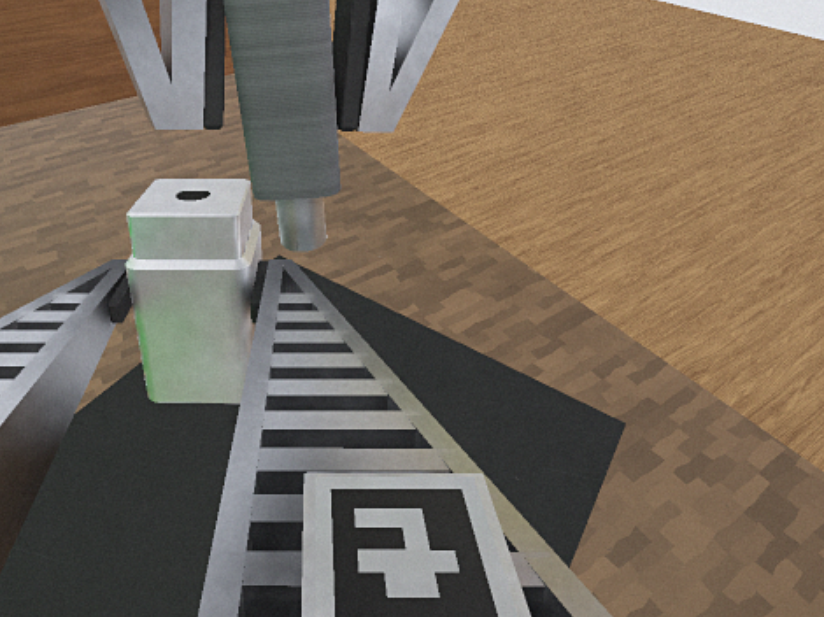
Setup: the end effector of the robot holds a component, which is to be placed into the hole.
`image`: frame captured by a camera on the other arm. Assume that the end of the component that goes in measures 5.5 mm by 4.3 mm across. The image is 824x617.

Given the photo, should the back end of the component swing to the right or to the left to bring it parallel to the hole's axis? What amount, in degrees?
Right, 5°
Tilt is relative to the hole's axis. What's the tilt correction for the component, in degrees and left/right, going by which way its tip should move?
5° left
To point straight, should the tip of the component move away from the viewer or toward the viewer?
toward
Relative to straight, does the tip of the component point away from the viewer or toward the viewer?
away
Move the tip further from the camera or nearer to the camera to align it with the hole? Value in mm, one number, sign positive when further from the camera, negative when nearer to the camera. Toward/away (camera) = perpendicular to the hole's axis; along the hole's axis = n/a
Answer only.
+38.7
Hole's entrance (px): (192, 194)
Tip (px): (303, 240)
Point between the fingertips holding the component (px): (278, 127)
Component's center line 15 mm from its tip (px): (290, 116)
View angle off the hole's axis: 71°
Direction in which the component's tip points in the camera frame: [0.09, 0.85, 0.53]
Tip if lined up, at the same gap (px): (189, 157)
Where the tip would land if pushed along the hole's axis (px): (304, 292)
